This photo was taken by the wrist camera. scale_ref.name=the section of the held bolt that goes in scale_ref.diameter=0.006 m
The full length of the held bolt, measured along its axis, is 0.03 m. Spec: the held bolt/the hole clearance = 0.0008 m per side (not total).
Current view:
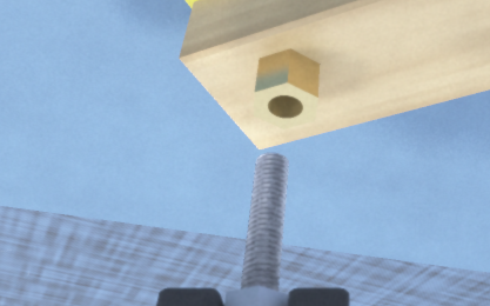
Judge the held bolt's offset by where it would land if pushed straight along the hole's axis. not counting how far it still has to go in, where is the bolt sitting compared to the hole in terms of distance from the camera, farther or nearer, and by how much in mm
nearer, 10.4 mm
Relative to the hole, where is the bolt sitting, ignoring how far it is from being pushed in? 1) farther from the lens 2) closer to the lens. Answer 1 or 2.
2
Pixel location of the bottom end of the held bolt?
[272, 161]
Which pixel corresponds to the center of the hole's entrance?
[285, 107]
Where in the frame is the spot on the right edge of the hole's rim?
[303, 108]
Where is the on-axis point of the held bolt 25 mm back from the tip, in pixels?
[258, 299]
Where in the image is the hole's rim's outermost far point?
[284, 118]
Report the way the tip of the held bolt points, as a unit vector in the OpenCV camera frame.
[0.00, -0.74, 0.67]
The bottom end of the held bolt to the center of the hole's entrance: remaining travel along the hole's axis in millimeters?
21.6 mm
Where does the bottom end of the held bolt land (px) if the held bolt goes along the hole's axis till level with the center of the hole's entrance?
[281, 72]
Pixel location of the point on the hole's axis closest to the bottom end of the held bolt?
[277, 193]
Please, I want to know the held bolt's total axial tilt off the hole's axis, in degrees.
0°
